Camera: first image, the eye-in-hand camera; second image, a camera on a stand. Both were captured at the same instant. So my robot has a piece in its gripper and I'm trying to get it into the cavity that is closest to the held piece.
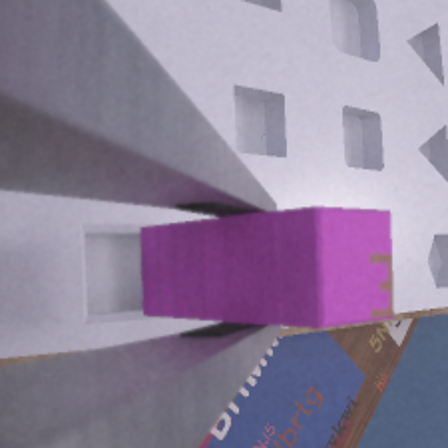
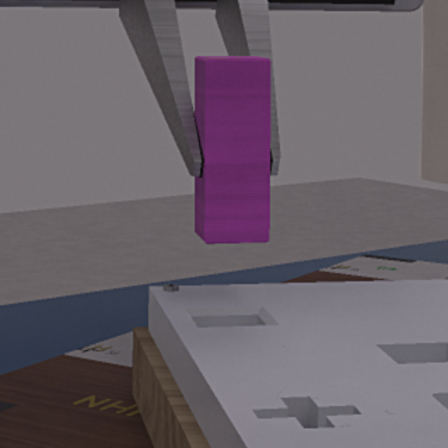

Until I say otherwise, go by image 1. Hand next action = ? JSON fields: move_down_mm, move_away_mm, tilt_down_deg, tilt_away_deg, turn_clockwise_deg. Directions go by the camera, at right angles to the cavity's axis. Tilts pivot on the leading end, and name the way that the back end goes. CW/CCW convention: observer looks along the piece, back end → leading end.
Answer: {"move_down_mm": 0.0, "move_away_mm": 0.5, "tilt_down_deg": 0, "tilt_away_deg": 0, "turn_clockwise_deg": 0}
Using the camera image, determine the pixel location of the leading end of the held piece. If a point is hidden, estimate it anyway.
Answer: (176, 270)
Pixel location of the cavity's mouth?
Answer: (125, 272)
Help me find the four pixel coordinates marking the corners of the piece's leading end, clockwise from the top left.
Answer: (141, 230), (206, 230), (209, 307), (144, 312)
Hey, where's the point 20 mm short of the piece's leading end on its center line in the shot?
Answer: (242, 268)
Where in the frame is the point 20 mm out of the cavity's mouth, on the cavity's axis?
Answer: (177, 270)
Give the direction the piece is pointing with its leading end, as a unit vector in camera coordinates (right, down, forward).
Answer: [-0.65, 0.01, 0.76]
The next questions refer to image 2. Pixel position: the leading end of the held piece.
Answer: (231, 238)
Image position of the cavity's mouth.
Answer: (230, 316)
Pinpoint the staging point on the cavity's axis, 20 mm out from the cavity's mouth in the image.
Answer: (231, 240)
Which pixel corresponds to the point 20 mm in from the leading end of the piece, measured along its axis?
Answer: (231, 160)
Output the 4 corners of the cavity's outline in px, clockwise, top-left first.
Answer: (190, 309), (257, 308), (271, 323), (201, 325)
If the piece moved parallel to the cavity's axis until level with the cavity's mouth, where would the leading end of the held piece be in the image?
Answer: (230, 316)
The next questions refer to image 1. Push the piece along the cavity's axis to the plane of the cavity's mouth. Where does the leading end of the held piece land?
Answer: (123, 272)
